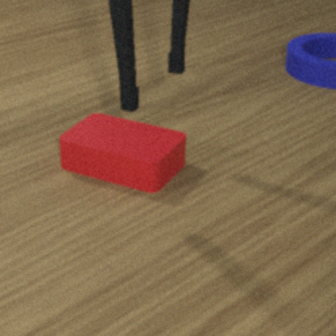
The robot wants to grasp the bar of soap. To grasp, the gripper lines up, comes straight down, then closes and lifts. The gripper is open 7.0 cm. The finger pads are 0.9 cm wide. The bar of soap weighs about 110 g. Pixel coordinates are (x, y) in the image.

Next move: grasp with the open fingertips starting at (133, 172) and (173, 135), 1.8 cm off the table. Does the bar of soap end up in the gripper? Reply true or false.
true
